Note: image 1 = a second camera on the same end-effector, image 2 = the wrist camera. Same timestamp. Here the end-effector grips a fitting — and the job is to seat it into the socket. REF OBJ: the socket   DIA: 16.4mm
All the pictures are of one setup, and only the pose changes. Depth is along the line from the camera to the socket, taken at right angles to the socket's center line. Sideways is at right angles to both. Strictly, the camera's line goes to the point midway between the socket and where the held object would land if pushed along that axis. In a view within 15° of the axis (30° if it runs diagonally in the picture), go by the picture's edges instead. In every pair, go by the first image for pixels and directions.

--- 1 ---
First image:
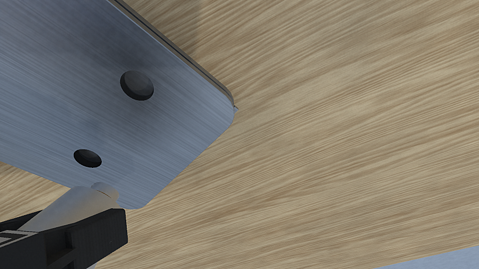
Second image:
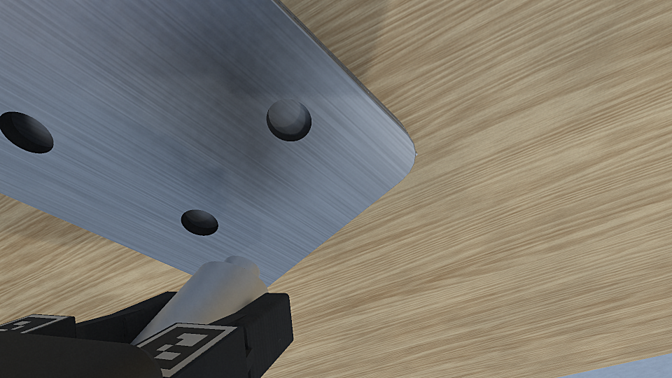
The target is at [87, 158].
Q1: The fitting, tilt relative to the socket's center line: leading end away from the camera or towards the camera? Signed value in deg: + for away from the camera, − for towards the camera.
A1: -11
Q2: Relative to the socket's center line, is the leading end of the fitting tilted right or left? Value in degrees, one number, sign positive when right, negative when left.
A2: 8
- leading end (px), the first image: [106, 190]

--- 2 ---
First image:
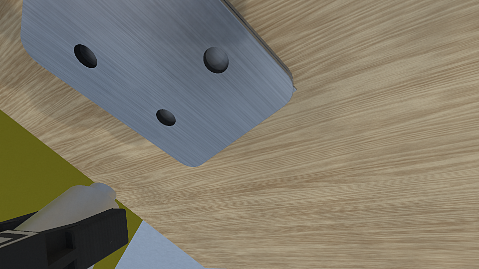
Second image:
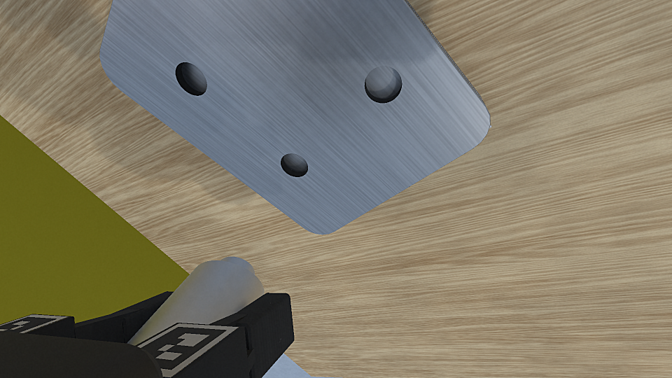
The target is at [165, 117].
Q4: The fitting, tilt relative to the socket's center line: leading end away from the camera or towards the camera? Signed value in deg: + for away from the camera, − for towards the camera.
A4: 6
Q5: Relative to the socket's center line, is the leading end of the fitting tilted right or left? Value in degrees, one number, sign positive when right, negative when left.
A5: 0
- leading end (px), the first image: [103, 191]
